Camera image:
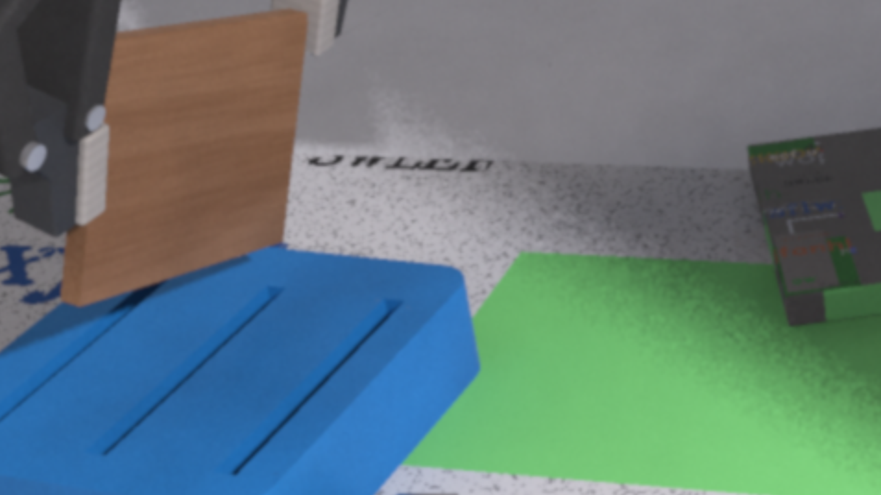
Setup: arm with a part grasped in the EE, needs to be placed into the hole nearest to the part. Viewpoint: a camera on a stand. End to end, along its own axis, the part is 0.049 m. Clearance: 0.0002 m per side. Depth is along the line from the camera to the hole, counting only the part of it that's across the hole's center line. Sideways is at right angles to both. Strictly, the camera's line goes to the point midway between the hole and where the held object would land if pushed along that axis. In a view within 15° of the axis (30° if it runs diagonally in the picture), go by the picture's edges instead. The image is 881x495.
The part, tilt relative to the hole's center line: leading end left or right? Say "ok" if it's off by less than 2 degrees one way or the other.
Left
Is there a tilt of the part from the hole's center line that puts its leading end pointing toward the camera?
Yes
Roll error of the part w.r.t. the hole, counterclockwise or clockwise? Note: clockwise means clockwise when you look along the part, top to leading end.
Clockwise
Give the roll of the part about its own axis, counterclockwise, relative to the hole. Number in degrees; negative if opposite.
-2.6
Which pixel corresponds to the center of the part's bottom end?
(179, 269)
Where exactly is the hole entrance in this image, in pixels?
(191, 364)
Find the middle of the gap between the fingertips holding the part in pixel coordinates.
(192, 116)
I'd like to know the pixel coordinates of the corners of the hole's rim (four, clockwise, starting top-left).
(83, 452), (266, 285), (286, 287), (105, 455)
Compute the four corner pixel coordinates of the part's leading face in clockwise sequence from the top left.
(60, 301), (265, 237), (283, 242), (79, 307)
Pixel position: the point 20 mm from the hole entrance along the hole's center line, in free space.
(169, 276)
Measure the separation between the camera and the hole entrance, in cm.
40.8 cm
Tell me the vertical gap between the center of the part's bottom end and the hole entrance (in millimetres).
20.2 mm
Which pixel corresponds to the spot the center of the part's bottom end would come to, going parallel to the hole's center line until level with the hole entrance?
(202, 358)
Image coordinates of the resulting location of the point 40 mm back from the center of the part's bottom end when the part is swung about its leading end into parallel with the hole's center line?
(131, 81)
